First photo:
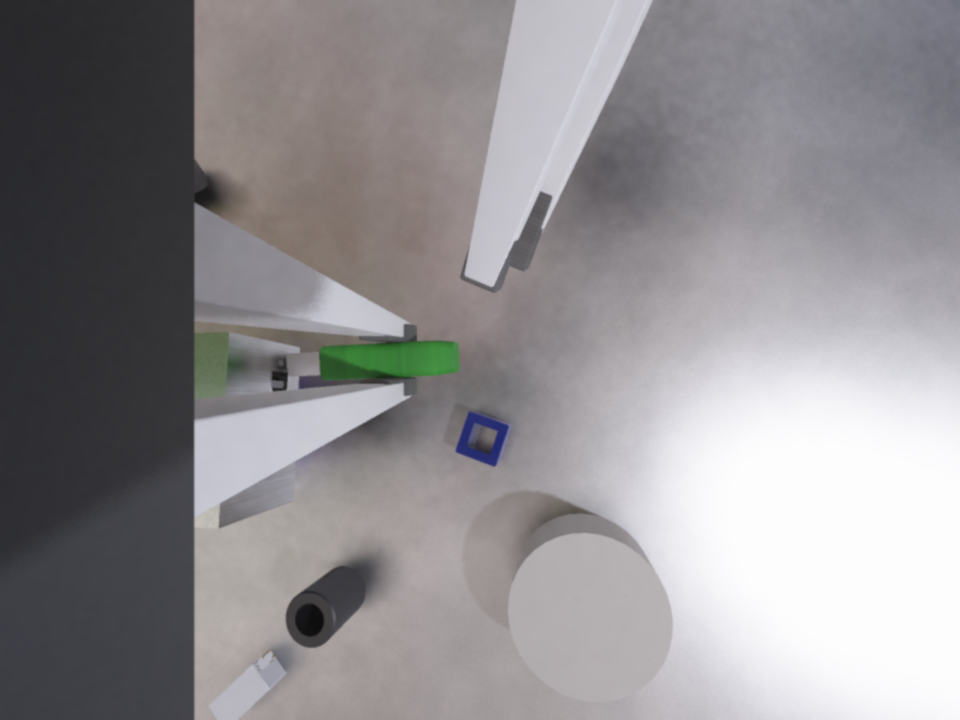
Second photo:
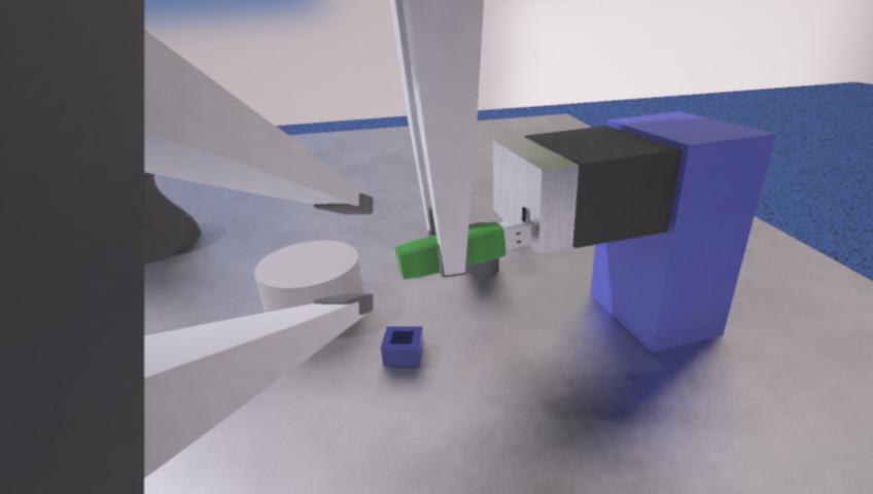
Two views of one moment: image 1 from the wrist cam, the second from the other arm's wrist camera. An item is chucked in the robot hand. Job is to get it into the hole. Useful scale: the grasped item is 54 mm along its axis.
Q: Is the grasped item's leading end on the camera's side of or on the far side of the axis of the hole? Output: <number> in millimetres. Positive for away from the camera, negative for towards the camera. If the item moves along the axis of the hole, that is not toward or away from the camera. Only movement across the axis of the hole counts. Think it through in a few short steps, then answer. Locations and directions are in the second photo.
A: The second photo: tip at (527, 231), hole at (525, 217)
The first photo: tip at (292, 365), hole at (279, 384)
Let g be the gap along the axis, d the offset away from the second photo's camera, and s the offset downward in the second photo
s ≈ 6.2 mm
In the second photo it looks 0.1 mm out along the axis: 0.92 g + 0.38 d - 0.01 s = 0.1
In the first photo it looks -6.2 mm across the axis (down is positive): 0.92 d - 0.39 s = -6.2
Solving: g = 1.9 mm, d = -4.1 mm
Final answer: -4.1
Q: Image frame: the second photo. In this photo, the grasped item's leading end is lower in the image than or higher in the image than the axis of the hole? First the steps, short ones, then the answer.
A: Tip at (527, 231), hole at (525, 217)
Gap along the axis ≈ 1.8 mm
Pushed straight in, it lands at (531, 231)
Its miss has a component of 15.1 px down in the image
Scale that way ≈ 2.44 px/mm
Offset = 15.1 / 2.44 = 6.2 mm
Final answer: Lower
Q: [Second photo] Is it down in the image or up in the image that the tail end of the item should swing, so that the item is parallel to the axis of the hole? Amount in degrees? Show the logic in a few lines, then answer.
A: Tip at (527, 231)
50 mm back along its center line: (408, 260)
If it were straight, that would be at (406, 251)
The difference has a component of 9.2 px down in the image
At about 2.6 px/mm, that's 9.2 / 2.6 = 3.5 mm
Its tail end leans asin(3.5 / 50) = 4° that way, so its tip points up in the image
Final answer: 4° up
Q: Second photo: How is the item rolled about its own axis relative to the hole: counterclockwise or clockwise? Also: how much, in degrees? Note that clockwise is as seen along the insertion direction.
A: 5° counterclockwise
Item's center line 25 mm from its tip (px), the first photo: (367, 361)
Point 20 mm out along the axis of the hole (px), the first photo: (338, 383)
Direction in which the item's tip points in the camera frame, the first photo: [-0.99, 0.05, 0.10]
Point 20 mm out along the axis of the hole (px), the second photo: (479, 224)
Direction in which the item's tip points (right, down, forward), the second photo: [0.95, -0.23, 0.20]
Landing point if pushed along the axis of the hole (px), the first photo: (287, 365)
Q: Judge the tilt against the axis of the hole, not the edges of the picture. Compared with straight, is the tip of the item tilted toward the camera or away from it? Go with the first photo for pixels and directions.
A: The tip is tilted 4° toward the camera.
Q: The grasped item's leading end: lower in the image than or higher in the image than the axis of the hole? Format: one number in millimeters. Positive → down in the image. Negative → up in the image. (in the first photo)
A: -6.1
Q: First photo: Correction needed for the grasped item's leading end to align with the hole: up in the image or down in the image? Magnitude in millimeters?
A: 6.1 mm down
